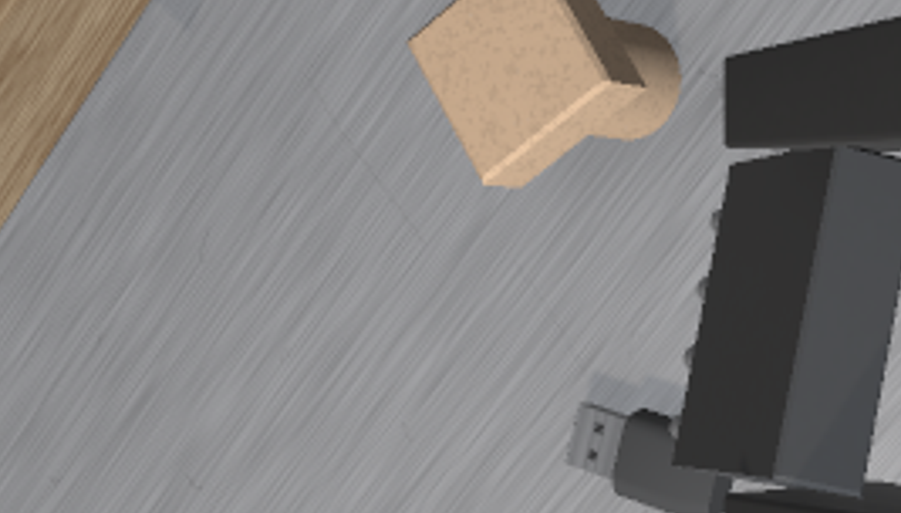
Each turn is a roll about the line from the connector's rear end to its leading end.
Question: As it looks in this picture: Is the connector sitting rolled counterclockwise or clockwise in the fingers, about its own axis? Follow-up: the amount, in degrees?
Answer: 13° clockwise
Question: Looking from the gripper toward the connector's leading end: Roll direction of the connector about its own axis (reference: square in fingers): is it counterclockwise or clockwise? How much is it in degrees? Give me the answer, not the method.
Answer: 13° clockwise
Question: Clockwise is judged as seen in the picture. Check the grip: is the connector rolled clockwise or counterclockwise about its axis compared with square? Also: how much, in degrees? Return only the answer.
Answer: 13° clockwise
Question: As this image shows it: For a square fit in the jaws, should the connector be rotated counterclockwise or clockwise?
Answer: Counterclockwise
